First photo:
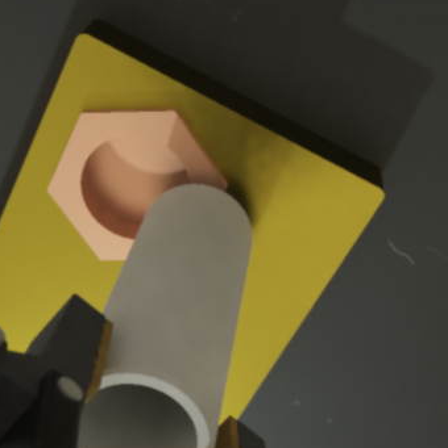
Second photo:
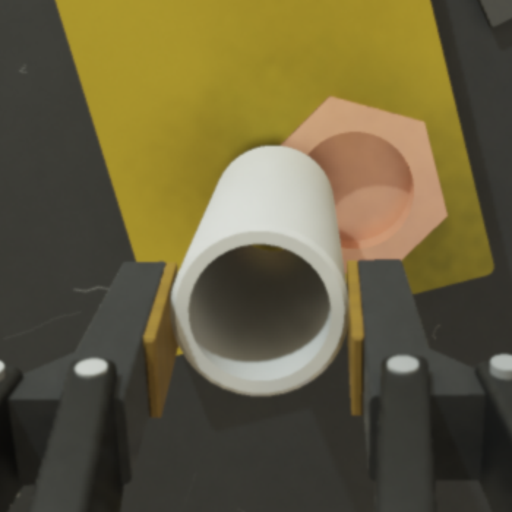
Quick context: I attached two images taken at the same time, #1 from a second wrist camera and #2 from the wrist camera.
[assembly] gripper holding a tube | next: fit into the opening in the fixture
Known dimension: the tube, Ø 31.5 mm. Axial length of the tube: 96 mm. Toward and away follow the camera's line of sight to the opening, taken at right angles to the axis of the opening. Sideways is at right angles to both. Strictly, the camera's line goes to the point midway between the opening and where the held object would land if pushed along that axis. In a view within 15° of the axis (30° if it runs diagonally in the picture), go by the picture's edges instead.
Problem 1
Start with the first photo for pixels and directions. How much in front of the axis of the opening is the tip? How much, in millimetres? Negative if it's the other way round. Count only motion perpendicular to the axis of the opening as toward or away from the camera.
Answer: -4.9
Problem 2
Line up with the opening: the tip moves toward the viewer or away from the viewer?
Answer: toward
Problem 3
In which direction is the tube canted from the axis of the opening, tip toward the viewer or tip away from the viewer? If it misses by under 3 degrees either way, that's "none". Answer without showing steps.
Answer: none
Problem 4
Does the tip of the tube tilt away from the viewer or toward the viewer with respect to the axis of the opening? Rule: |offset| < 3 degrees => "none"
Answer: none
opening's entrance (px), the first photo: [135, 189]
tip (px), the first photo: [197, 236]
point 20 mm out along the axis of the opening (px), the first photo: [121, 218]
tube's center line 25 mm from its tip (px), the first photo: [184, 275]
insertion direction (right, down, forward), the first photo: [0.12, -0.51, 0.85]
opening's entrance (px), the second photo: [354, 191]
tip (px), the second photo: [274, 205]
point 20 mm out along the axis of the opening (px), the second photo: [357, 204]
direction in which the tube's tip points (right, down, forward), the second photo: [-0.02, -0.21, 0.98]
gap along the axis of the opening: 4.1 mm
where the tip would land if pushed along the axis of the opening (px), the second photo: [275, 202]
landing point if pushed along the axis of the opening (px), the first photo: [198, 230]
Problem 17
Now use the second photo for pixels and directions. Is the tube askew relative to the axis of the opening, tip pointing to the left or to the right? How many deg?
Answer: 1 degree left
